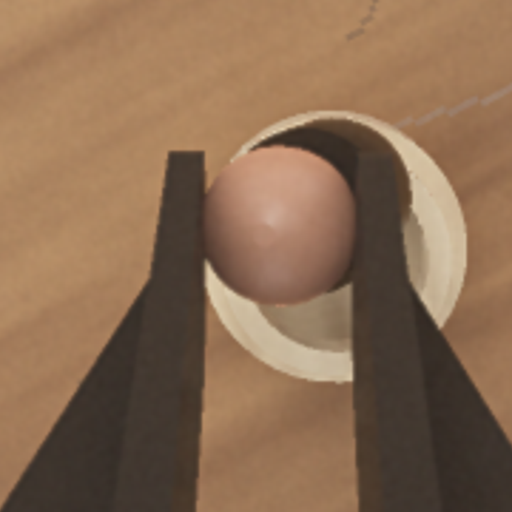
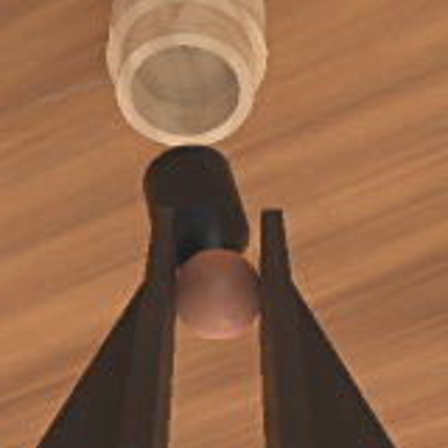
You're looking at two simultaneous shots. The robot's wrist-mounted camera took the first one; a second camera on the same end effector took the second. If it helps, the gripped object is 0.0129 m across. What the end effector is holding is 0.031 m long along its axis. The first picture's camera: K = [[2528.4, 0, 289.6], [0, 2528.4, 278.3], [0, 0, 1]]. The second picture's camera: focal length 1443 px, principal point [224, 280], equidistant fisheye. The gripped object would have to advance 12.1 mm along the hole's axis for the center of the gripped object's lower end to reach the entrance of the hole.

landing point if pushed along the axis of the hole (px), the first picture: [331, 184]
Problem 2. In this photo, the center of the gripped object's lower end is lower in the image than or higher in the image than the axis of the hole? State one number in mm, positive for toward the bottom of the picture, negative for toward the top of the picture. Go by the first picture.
-7
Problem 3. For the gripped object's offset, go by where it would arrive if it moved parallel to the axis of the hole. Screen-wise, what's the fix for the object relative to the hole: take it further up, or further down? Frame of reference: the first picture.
Take it further down on the screen.
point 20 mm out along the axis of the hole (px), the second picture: [181, 175]
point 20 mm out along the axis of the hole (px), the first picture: [342, 288]
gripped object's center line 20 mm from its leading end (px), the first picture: [291, 220]
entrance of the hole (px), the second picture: [185, 91]
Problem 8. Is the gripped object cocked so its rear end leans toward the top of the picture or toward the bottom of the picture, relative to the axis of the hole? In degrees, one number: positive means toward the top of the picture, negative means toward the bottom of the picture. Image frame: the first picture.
-1
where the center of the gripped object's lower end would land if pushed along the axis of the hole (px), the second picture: [188, 128]
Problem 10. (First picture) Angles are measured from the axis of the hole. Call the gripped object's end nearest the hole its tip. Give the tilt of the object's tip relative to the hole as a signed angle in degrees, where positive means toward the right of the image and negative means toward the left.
+11°
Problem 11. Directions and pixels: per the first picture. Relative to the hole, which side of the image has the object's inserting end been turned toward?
Right
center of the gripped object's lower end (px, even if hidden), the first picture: [334, 195]
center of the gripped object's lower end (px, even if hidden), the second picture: [186, 179]
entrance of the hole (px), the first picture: [336, 261]
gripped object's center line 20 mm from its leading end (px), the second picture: [211, 270]
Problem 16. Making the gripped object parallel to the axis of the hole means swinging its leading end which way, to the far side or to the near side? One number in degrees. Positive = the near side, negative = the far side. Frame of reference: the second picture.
1
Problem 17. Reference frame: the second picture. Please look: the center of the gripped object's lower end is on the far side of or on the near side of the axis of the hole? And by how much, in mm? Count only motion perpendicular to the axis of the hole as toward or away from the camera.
7 mm to the far side
